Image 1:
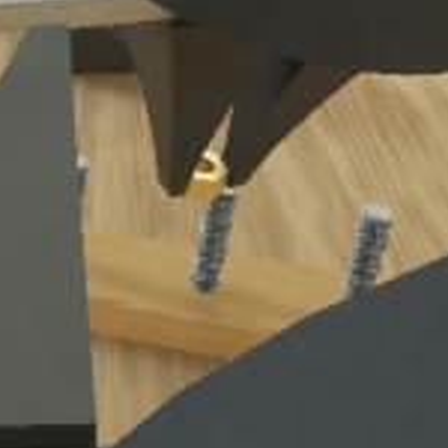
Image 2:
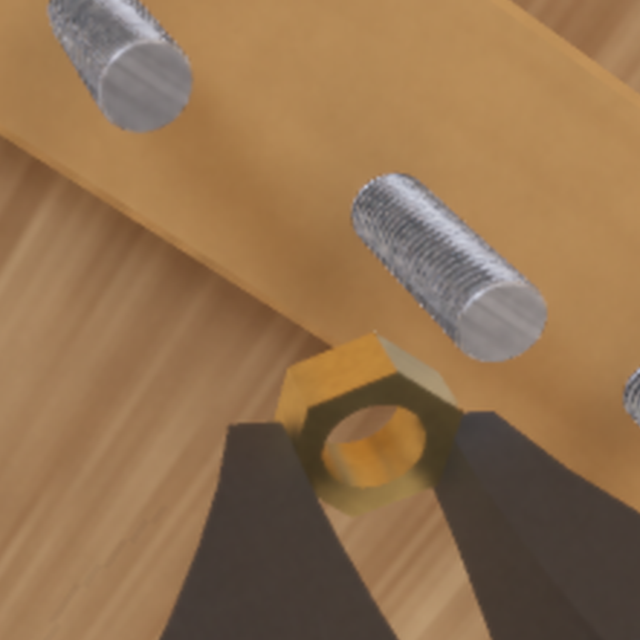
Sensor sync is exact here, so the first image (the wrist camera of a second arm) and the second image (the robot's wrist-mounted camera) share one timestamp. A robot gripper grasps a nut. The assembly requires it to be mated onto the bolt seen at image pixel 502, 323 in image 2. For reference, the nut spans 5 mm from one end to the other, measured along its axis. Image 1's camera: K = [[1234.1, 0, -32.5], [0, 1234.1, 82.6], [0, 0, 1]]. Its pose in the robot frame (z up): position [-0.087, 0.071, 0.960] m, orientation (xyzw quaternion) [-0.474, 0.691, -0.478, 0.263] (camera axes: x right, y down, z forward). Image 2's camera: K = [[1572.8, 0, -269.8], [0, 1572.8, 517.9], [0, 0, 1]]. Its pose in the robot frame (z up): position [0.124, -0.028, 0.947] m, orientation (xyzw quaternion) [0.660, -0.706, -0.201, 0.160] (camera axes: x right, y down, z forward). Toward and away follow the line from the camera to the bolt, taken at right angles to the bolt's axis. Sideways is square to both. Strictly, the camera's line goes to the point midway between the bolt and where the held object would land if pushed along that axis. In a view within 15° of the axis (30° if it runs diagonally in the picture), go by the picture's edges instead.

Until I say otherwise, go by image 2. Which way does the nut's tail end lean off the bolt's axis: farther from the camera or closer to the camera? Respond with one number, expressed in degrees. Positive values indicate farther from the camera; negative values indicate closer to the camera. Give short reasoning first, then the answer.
Leading end at (350, 403)
10 mm back along its center line: (398, 492)
If it were straight, that would be at (401, 475)
The difference has a component of 12.6 px farther from the camera
At about 14.14 px/mm, that's 12.6 / 14.14 = 0.9 mm
Its tail end leans asin(0.9 / 10) = 5° that way, so its leading end points closer to the camera
Answer: 5

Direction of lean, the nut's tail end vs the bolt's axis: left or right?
left

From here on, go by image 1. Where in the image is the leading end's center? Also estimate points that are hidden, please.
(193, 186)

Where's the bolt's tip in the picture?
(223, 185)

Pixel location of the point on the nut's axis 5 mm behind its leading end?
(199, 164)

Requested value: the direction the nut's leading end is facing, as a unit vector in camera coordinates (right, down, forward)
[-0.14, 0.86, 0.49]

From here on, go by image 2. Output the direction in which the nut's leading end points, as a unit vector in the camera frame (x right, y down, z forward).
[0.03, -0.59, 0.81]

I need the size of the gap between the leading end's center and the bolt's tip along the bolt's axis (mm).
3.3

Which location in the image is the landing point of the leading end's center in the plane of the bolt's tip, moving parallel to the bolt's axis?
(336, 382)

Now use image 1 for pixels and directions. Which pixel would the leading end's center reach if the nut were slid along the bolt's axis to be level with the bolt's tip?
(190, 201)
